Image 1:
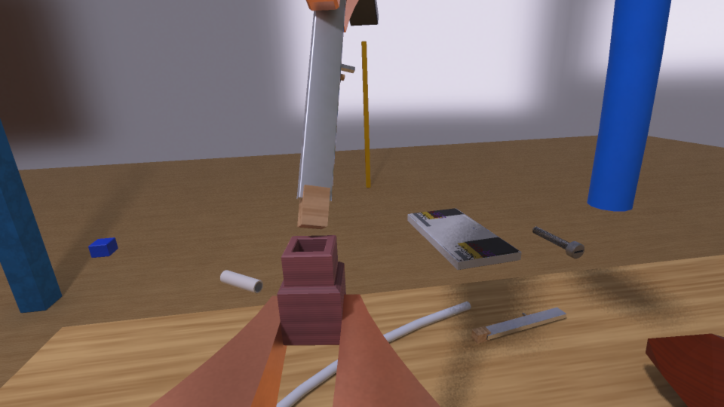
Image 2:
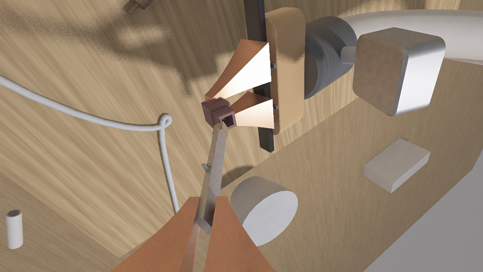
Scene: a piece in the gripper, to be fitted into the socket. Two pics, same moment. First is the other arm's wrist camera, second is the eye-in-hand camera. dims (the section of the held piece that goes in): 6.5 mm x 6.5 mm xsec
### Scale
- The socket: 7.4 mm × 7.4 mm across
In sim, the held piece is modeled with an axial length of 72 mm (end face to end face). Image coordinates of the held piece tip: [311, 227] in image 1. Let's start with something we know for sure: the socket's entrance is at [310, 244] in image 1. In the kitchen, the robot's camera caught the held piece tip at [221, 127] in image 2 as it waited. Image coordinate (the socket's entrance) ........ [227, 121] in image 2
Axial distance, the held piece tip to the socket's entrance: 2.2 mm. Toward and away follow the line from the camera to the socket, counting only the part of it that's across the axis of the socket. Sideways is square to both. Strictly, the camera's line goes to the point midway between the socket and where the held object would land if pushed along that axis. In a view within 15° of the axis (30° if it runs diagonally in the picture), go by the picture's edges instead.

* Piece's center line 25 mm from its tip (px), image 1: [319, 134]
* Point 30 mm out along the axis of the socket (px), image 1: [299, 116]
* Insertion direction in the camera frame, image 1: [0.03, 0.95, 0.31]
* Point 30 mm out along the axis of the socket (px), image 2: [253, 144]
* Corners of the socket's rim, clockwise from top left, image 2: [221, 118], [232, 114], [233, 124], [223, 128]
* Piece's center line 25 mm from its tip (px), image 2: [217, 150]
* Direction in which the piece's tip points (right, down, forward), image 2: [0.01, -0.52, 0.85]
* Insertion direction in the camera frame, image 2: [-0.49, -0.45, 0.74]
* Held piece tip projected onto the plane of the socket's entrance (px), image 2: [219, 125]
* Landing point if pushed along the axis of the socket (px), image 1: [312, 235]
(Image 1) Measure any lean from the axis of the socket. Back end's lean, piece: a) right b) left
a
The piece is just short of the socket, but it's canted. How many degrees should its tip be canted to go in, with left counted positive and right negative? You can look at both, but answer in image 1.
-9.3°
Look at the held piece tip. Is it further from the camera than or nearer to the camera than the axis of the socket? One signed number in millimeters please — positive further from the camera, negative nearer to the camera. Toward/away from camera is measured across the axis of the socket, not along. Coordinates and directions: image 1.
5.7
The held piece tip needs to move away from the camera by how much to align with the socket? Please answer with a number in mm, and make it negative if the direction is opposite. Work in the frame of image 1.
-5.7
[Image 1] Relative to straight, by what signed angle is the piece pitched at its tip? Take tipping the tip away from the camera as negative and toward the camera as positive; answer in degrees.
+28.6°
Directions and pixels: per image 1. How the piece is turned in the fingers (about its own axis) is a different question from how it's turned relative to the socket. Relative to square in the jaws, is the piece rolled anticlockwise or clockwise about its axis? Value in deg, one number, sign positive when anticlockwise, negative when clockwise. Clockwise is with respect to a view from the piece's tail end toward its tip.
26.9
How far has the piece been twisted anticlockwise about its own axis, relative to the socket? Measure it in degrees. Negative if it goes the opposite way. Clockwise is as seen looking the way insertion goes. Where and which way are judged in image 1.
19.8
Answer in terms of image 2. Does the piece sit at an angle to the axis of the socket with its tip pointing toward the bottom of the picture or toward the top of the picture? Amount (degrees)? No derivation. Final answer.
23.3 deg up
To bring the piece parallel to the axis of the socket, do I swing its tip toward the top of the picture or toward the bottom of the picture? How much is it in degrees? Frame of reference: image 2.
23.3 deg down
